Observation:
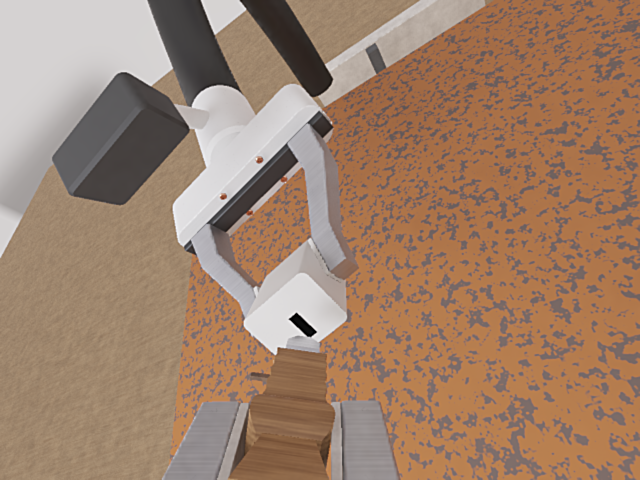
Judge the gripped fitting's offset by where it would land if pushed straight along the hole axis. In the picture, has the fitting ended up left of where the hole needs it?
No
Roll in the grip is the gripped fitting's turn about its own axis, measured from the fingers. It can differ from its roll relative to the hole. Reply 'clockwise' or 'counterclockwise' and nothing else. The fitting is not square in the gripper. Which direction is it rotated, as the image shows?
clockwise
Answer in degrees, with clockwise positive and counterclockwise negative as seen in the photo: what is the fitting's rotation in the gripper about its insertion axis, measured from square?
+10°
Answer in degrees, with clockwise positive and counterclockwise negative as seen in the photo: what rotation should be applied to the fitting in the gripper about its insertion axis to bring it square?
-10°
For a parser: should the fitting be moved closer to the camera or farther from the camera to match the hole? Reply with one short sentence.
It should be moved farther from the camera.
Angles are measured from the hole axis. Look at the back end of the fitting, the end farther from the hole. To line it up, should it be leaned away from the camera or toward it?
Away
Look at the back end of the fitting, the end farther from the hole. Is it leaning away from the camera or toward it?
Toward it
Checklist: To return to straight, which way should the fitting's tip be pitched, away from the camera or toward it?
The tip should be pitched 9° toward the camera.
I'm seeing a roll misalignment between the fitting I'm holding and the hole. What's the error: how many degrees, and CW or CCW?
39° CCW
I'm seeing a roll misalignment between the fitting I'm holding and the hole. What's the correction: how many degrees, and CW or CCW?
39° CW
